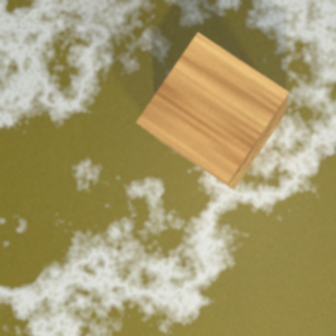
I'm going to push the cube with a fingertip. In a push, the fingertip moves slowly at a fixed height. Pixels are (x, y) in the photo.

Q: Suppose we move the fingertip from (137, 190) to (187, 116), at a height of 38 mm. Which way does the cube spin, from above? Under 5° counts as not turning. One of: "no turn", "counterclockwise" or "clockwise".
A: clockwise

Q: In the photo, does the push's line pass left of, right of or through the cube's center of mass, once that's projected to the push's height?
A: Left of it

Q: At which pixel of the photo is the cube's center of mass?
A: (217, 118)

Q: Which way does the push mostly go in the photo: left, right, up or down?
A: up
